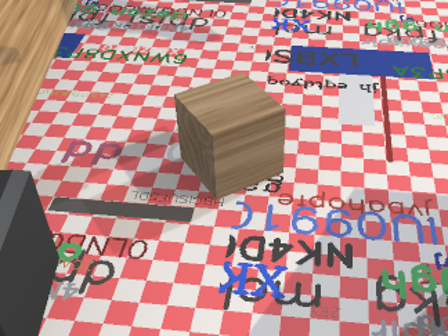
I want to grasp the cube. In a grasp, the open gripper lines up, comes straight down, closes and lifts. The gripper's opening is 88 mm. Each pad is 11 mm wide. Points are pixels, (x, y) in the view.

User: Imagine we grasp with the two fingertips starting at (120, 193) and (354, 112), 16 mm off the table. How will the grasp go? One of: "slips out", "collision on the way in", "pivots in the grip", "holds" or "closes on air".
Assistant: holds
